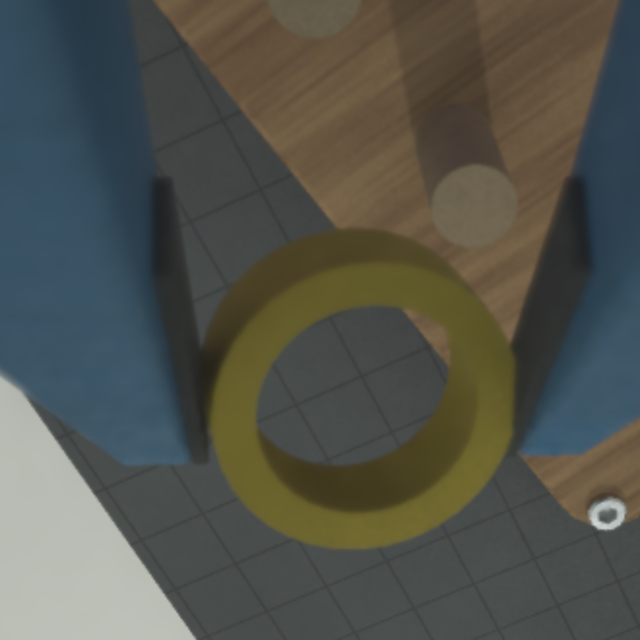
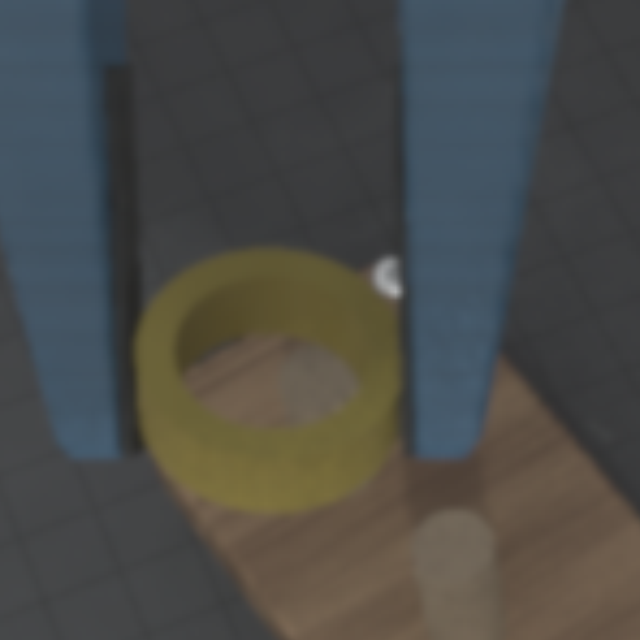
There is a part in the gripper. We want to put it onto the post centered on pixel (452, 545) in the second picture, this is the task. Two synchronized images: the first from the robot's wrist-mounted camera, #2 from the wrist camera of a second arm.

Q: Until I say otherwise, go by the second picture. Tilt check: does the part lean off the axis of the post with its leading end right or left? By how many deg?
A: Left, 10°
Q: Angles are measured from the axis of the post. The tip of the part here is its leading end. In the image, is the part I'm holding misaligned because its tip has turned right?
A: No
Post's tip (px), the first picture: [474, 207]
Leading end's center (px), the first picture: [346, 369]
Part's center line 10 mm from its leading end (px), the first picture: [367, 410]
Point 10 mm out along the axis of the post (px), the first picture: [484, 240]
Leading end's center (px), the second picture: [271, 407]
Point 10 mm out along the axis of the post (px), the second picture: [445, 506]
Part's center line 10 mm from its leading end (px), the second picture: [272, 353]
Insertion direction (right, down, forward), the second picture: [-0.01, 0.49, 0.87]
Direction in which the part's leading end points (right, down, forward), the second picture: [-0.16, 0.56, 0.82]
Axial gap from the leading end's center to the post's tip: 37 mm
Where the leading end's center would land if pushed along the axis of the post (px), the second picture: [315, 561]
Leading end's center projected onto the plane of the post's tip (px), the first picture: [332, 225]
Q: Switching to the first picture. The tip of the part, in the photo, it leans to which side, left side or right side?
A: left
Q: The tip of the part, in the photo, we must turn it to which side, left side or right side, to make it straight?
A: right
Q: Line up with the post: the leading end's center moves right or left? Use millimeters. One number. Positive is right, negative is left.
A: 17
